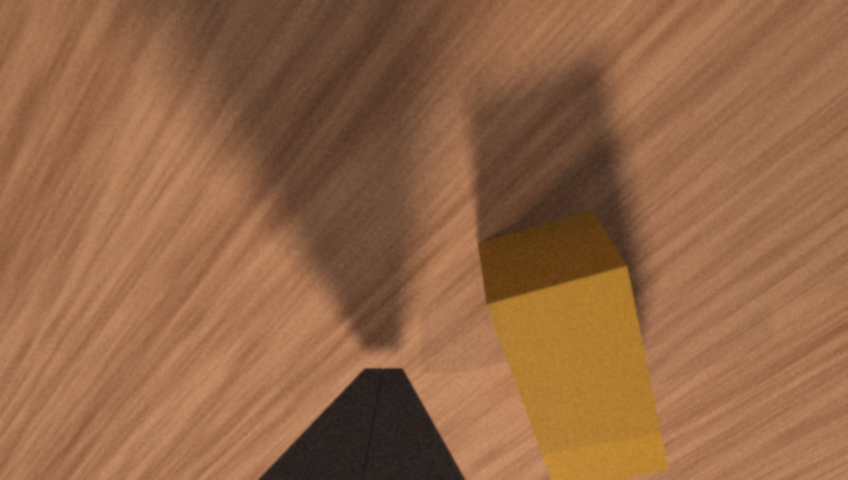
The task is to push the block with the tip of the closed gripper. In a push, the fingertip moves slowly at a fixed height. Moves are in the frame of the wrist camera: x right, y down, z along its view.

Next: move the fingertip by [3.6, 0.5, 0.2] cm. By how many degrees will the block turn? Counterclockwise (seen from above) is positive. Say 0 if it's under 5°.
35
